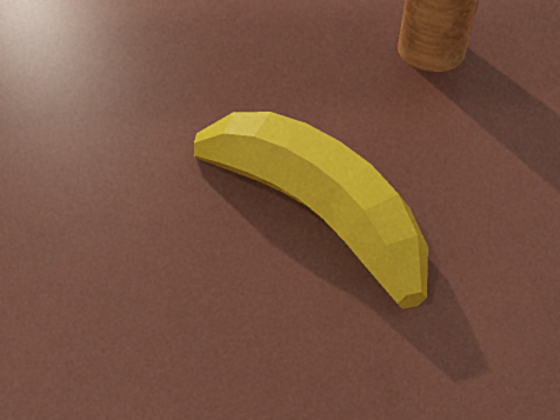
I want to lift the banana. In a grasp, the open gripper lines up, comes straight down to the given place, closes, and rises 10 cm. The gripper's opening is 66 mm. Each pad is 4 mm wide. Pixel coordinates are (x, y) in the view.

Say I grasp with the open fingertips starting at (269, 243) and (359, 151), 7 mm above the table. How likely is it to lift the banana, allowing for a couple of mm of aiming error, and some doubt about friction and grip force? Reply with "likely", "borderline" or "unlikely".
likely
